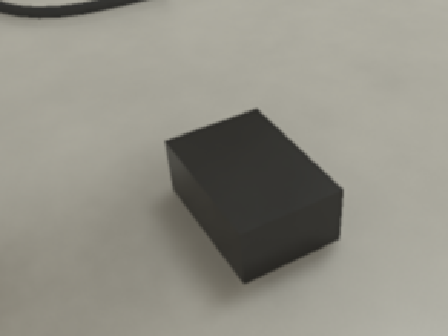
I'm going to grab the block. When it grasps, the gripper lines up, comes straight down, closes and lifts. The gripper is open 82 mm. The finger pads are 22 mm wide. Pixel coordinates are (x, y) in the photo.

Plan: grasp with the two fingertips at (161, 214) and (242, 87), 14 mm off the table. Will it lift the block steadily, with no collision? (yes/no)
no
